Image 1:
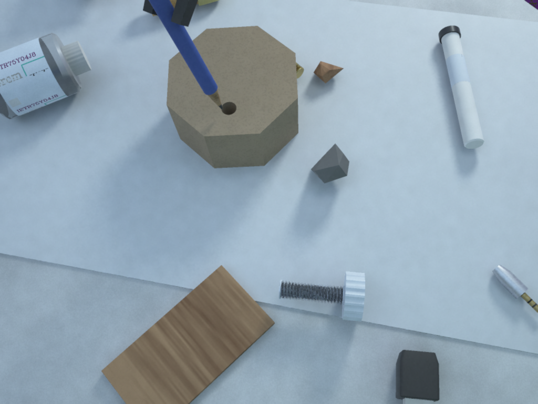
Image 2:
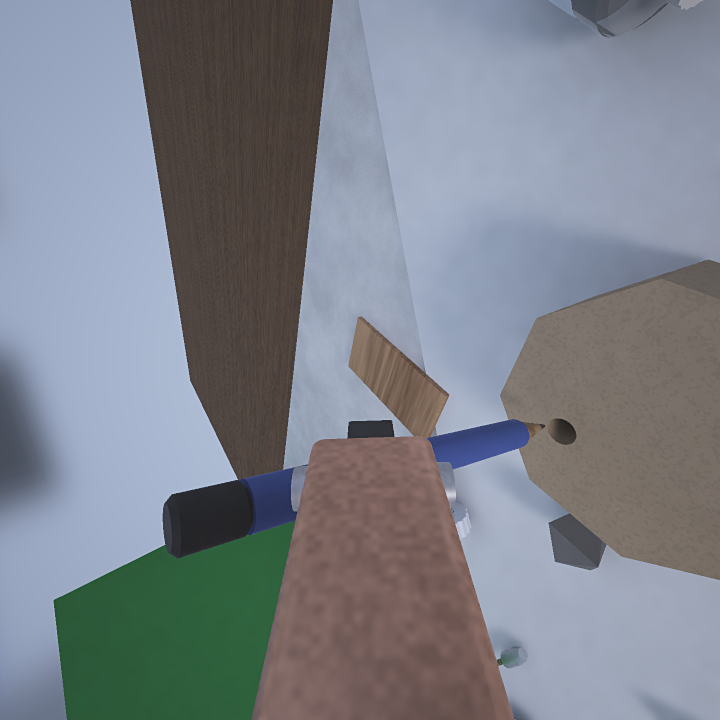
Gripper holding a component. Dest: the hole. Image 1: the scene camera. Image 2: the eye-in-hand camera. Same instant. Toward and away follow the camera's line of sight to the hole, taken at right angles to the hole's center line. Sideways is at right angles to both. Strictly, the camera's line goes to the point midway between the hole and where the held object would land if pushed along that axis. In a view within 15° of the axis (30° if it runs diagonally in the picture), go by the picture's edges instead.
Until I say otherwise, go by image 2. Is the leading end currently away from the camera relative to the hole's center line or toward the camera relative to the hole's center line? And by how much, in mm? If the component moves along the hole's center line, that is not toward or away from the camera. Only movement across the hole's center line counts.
0.7 mm away
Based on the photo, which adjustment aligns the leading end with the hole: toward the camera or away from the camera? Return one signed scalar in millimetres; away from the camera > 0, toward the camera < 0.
-0.7
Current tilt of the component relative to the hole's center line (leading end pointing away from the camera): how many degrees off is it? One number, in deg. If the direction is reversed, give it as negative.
12
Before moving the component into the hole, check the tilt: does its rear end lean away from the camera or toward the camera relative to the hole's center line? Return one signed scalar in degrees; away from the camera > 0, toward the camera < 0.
-12
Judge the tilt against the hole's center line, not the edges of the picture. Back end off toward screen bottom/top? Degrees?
Toward screen top, 8°
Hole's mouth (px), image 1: (228,108)
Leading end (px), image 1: (222,108)
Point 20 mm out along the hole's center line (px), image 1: (224,90)
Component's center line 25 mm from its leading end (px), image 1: (207,82)
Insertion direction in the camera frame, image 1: [0.06, 0.40, 0.92]
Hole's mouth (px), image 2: (561,431)
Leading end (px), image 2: (544,425)
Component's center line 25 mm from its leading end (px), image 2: (505,436)
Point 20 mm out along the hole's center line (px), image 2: (530,454)
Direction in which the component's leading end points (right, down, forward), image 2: [0.79, -0.01, 0.62]
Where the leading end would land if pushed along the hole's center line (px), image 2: (550,421)
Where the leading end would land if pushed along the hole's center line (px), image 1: (222,112)
